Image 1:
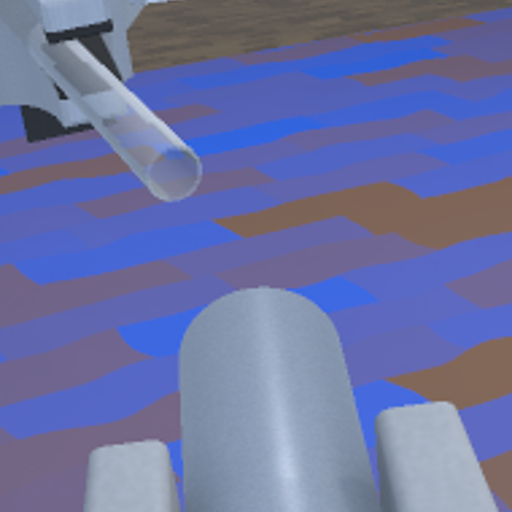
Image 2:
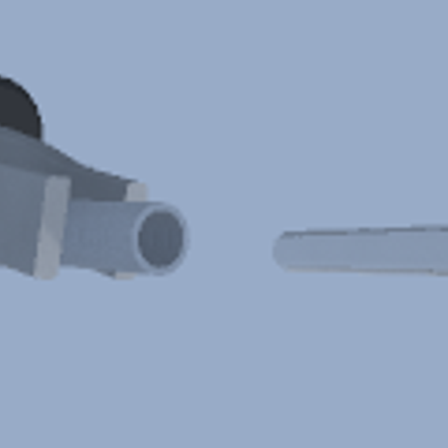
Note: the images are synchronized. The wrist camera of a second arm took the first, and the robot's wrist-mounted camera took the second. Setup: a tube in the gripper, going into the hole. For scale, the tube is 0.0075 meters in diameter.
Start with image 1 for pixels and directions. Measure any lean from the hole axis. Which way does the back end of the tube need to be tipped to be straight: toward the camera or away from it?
The back end needs to be tipped toward the camera.
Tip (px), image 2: (290, 251)
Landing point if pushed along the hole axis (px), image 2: (133, 241)
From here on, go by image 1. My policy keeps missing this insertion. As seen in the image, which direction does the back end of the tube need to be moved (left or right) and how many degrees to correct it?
Right, 16.0 degrees
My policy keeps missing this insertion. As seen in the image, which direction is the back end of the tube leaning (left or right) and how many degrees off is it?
Left, 16.0 degrees
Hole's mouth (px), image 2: (161, 239)
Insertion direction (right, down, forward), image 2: [-0.69, -0.05, 0.72]
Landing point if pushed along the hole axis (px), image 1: (182, 363)
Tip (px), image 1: (174, 173)
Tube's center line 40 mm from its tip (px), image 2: (414, 250)
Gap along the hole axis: 47.7 mm
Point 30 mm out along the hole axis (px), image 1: (241, 228)
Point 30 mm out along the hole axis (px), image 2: (255, 244)
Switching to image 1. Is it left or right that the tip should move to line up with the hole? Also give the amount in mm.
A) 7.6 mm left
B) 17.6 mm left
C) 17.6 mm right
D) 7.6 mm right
D
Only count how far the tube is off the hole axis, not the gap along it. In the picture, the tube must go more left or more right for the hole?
More right
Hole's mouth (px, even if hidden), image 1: (259, 359)
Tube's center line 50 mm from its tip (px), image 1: (84, 80)
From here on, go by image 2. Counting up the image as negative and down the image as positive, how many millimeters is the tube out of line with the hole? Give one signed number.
+0.9 mm
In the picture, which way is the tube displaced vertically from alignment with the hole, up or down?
Down
